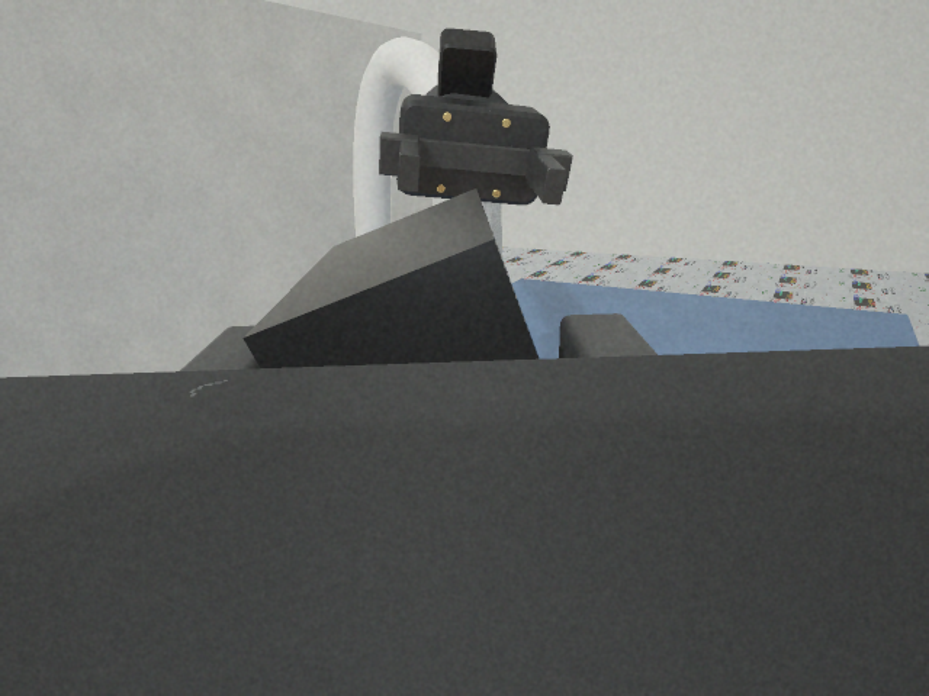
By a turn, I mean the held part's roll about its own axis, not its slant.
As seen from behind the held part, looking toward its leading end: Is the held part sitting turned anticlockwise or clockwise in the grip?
anticlockwise

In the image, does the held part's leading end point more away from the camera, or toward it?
away

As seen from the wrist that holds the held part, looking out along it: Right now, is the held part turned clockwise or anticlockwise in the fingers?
anticlockwise
